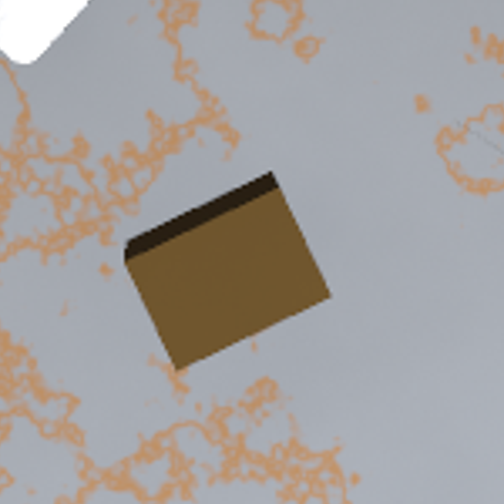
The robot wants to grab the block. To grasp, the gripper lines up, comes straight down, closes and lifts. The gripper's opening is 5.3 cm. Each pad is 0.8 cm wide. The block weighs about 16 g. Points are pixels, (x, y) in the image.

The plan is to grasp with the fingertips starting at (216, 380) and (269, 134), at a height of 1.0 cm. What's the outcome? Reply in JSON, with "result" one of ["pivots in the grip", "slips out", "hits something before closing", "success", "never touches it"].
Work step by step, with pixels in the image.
Way in: clear.
The fingers overlap it by 1.1 cm from their tips.
Width at the pads: 3.3 cm
Once gripped, the pads press on it about 5° from head-on.
Weight: about 16 g
Center of mass: (225, 268), 0.4 cm horizontally from the middle of where it's gripped
The pads can hold that.
Answer: {"result": "success"}
